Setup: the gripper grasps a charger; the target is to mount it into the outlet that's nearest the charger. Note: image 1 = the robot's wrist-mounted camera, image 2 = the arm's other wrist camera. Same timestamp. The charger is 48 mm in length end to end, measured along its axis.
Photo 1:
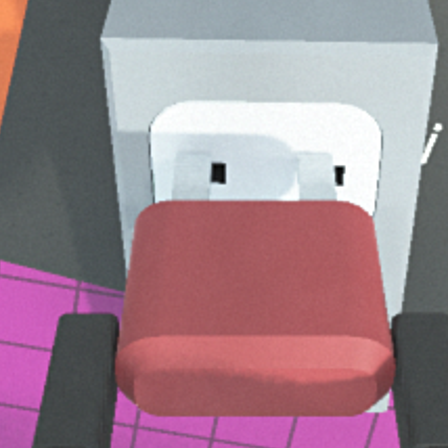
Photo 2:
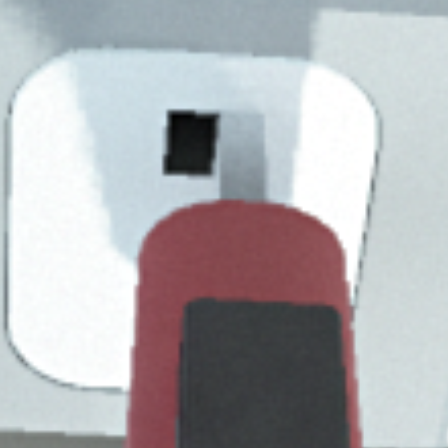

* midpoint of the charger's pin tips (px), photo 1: (254,160)
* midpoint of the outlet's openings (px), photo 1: (264,174)
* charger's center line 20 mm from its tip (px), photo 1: (254,243)
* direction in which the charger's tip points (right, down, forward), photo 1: [0.00, -0.56, 0.83]
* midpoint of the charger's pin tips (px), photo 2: (229,225)
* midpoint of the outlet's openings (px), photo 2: (185,235)
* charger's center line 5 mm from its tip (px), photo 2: (229,263)
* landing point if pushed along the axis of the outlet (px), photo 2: (229,221)
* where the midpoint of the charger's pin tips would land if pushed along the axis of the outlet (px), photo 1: (254,157)
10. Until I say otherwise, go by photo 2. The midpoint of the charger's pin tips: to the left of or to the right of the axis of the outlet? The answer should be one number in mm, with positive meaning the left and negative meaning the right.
-4
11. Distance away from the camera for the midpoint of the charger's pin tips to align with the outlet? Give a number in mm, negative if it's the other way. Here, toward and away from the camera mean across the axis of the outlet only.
2
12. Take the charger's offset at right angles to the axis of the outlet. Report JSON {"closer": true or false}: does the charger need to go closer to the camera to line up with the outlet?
{"closer": false}
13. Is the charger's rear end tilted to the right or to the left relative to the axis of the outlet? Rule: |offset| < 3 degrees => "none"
none
